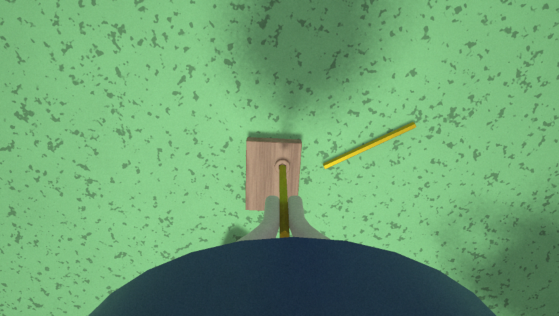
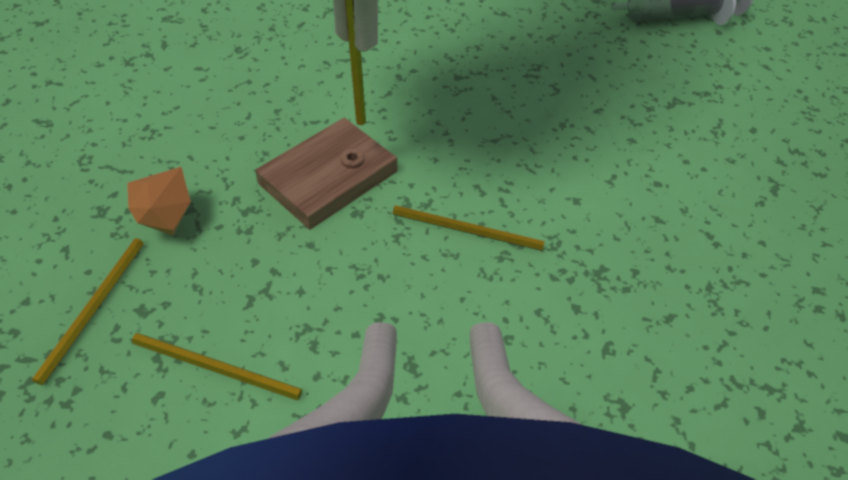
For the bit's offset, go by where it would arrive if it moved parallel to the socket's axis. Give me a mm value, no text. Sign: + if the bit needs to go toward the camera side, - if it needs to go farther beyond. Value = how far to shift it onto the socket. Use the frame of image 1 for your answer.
-5.6
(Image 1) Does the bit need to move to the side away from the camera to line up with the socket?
Yes
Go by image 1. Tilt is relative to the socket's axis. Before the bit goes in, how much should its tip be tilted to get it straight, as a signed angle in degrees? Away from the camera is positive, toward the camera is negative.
+3°
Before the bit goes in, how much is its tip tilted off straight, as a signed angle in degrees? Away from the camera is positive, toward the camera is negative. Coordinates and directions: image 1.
-3°
